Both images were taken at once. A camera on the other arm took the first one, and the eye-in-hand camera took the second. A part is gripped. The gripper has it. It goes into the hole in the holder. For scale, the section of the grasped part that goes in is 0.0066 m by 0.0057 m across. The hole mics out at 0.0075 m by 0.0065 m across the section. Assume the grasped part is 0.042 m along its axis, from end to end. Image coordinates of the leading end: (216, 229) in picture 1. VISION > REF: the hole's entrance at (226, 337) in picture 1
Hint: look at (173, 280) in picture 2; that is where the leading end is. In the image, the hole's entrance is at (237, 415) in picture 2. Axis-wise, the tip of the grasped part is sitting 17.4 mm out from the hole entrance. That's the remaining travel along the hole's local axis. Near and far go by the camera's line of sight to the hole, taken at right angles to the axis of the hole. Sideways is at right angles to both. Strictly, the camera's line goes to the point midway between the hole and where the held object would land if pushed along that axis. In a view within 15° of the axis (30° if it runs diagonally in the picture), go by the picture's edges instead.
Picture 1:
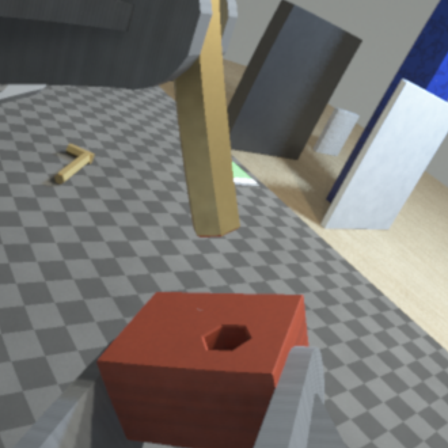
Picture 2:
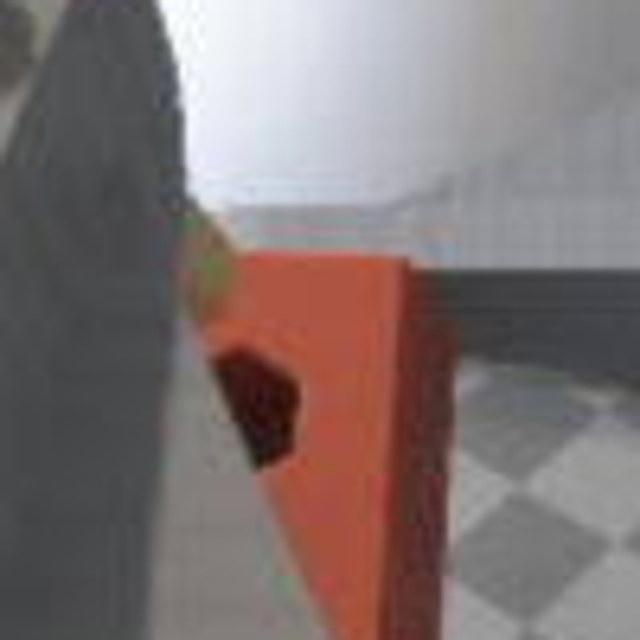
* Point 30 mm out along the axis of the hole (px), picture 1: (194, 132)
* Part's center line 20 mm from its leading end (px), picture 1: (197, 73)
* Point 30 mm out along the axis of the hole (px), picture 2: (47, 232)
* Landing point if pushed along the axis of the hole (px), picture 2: (267, 379)
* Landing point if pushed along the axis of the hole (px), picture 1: (236, 343)
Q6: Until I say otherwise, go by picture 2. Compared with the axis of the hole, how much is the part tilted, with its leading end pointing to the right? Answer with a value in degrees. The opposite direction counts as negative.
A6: -1
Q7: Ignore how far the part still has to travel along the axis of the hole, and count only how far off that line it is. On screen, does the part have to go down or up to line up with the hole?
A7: Down
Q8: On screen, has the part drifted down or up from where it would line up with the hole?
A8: Up
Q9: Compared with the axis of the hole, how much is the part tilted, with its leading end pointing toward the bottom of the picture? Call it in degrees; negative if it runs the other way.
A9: -1
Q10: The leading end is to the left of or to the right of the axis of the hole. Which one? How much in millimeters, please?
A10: Right, 1 mm
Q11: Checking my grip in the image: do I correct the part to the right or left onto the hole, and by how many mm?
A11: Left, 1 mm
